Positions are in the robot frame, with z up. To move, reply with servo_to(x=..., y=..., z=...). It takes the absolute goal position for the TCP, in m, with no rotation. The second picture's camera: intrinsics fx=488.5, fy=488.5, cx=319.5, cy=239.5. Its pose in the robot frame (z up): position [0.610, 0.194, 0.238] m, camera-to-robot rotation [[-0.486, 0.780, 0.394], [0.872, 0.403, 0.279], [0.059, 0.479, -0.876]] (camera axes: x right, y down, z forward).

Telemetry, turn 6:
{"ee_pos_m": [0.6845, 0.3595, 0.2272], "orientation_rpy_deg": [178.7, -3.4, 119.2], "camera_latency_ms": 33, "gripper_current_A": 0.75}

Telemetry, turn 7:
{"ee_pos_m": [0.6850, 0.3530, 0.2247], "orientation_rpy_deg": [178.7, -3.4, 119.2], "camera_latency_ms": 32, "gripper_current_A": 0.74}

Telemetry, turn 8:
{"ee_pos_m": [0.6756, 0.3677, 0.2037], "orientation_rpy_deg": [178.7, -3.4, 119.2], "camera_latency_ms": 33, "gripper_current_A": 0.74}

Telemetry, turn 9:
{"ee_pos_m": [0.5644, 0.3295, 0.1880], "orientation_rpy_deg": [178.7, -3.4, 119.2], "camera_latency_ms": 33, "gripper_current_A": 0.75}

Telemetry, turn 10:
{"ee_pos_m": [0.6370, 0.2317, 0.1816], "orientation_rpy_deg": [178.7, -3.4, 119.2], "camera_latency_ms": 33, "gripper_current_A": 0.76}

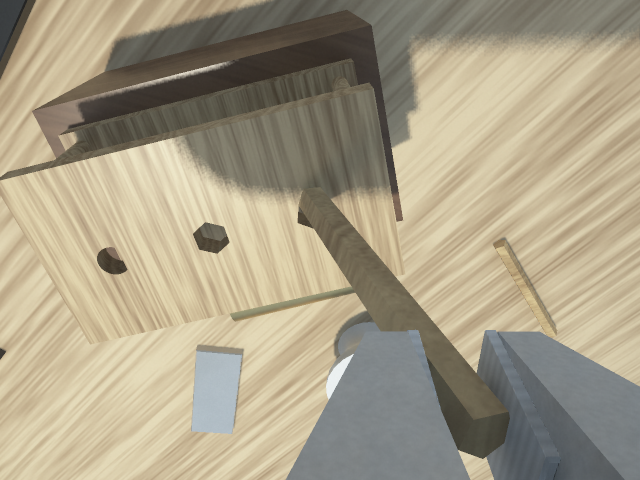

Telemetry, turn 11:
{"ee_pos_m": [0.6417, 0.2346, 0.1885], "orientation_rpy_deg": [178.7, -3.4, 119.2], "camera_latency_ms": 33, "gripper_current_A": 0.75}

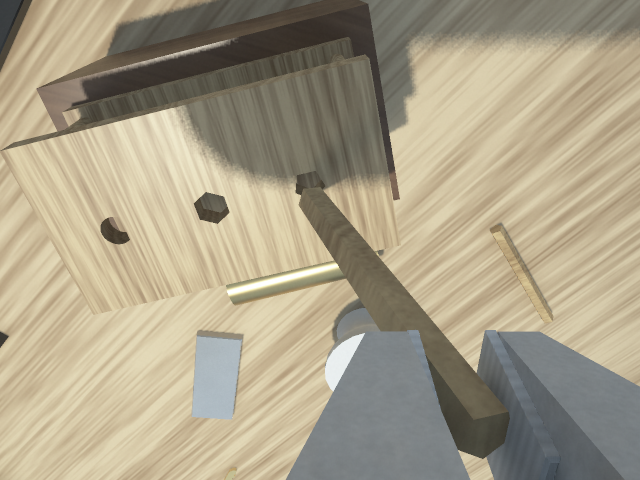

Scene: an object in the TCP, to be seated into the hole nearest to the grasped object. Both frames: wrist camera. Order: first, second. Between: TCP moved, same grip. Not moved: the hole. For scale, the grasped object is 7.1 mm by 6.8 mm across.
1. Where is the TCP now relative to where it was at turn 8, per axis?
[-0.0339, -0.1331, -0.0152]
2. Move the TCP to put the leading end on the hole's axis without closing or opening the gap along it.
servo_to(x=0.6416, y=0.2342, z=0.1885)
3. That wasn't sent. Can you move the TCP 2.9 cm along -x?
servo_to(x=0.6127, y=0.2346, z=0.1885)
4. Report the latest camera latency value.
33 ms
